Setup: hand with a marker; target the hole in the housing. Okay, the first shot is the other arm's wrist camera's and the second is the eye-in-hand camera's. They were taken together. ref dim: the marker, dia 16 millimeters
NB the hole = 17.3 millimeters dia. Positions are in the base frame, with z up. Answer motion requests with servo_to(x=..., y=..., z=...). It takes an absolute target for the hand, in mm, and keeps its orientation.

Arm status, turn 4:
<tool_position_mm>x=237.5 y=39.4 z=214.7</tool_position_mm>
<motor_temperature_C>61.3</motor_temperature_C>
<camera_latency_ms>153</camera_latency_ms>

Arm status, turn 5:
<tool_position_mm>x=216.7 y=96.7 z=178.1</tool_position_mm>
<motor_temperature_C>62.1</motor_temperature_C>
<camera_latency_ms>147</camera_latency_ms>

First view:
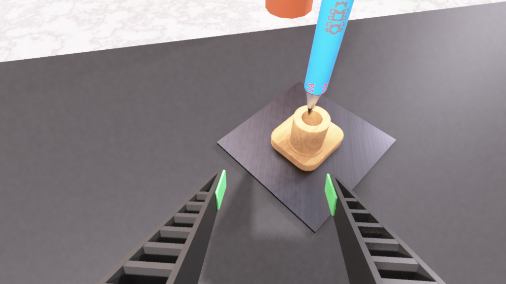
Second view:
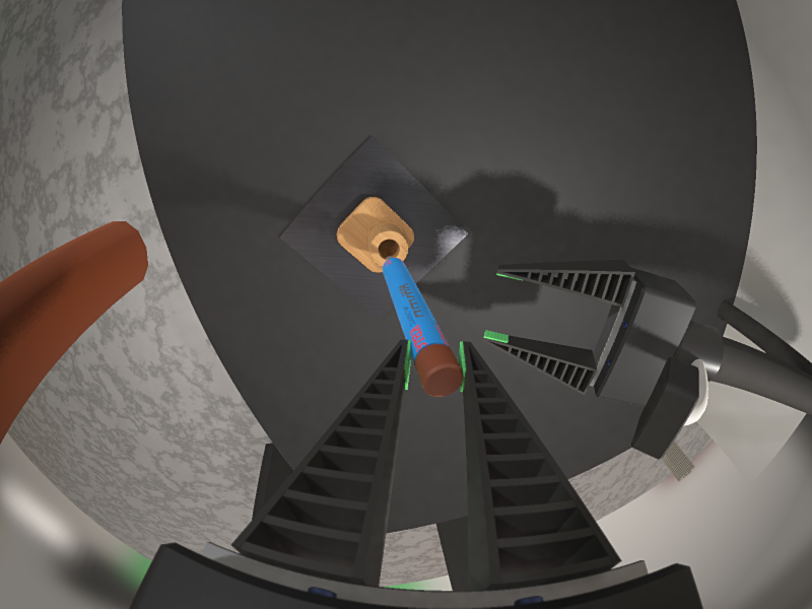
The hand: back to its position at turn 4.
servo_to(x=237.5, y=39.4, z=214.7)
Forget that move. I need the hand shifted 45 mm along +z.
servo_to(x=216.7, y=96.7, z=223.1)
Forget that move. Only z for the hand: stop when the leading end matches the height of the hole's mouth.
servo_to(x=216.7, y=96.7, z=172.1)
